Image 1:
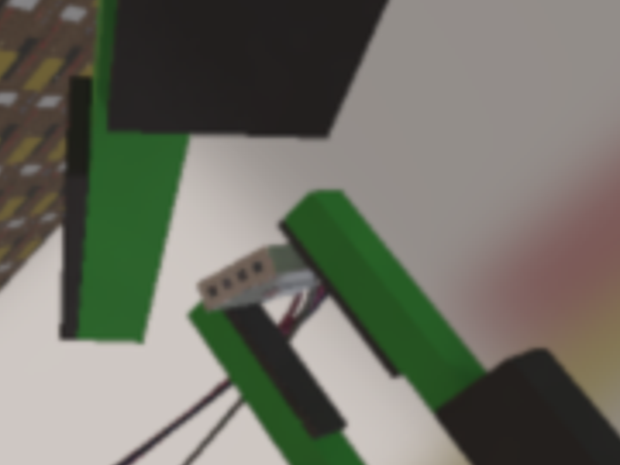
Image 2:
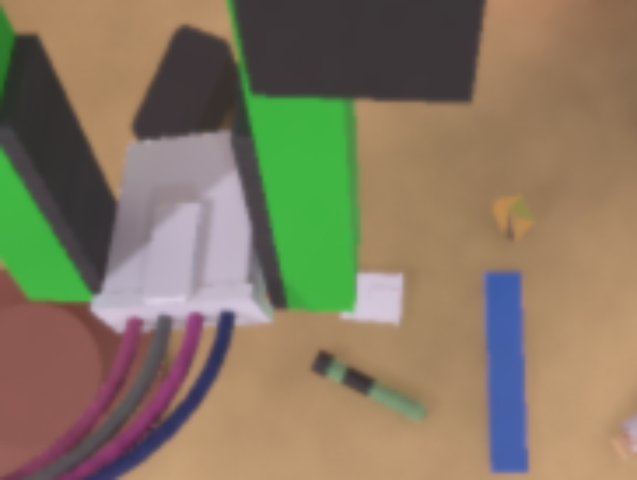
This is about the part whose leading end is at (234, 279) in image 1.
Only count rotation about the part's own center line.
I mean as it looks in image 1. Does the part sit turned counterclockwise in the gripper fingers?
No
